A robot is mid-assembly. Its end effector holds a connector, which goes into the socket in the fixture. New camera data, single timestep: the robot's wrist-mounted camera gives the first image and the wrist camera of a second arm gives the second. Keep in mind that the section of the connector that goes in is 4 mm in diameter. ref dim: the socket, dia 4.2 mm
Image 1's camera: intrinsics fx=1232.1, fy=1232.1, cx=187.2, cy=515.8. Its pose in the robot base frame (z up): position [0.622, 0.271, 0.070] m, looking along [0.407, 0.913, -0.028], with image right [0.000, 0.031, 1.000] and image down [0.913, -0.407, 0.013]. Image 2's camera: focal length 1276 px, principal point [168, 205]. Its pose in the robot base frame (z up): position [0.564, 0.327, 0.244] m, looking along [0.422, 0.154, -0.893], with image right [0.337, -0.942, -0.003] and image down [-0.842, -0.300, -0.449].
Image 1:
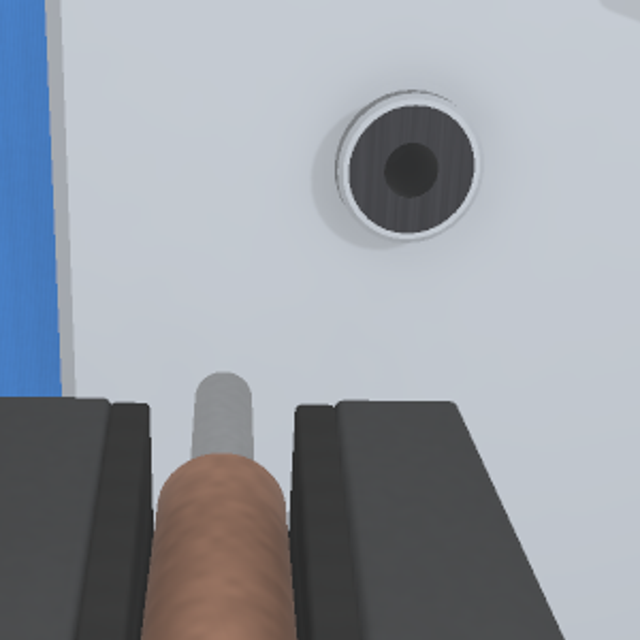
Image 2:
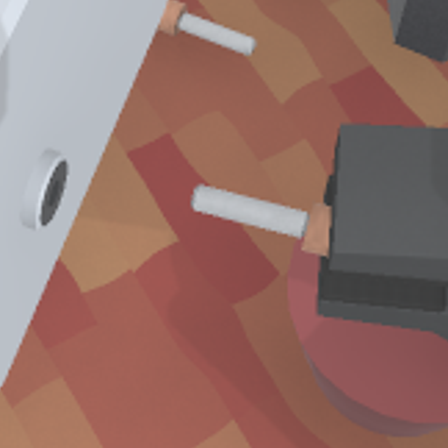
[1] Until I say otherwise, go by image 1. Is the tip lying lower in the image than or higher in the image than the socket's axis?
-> Lower
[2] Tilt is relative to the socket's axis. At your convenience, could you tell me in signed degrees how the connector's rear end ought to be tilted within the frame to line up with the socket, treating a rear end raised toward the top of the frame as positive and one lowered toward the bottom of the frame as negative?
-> +3°
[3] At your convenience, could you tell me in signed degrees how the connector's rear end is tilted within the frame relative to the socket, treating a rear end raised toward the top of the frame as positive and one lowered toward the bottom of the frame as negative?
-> -3°
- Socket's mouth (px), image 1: [411, 170]
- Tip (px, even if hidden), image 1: [223, 395]
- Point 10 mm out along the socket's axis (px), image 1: [430, 191]
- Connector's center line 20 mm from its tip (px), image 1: [221, 528]
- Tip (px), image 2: [193, 196]
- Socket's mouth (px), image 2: [54, 193]
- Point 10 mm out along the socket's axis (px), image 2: [120, 214]
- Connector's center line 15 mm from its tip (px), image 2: [288, 221]
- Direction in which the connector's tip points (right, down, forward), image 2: [-0.96, -0.25, 0.13]
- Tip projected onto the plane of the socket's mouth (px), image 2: [93, 164]
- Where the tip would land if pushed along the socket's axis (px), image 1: [224, 332]
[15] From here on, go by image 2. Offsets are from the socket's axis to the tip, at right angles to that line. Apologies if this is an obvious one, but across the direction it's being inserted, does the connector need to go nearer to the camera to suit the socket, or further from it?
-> nearer
